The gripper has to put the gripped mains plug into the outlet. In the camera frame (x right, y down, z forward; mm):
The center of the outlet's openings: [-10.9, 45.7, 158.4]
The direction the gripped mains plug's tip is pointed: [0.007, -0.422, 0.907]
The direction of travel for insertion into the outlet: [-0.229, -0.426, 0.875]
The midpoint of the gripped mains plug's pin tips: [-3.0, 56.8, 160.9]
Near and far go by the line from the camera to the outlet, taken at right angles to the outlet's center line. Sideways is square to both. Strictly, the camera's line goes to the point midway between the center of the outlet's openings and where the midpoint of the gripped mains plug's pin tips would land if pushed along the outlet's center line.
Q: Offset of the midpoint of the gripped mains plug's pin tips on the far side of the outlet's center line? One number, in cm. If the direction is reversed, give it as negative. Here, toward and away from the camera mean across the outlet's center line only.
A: 1.22

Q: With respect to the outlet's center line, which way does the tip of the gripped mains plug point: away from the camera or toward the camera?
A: away

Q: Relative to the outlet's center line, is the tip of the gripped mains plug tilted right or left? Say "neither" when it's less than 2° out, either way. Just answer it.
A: right

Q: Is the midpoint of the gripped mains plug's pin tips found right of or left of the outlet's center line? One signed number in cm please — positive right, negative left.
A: 0.50
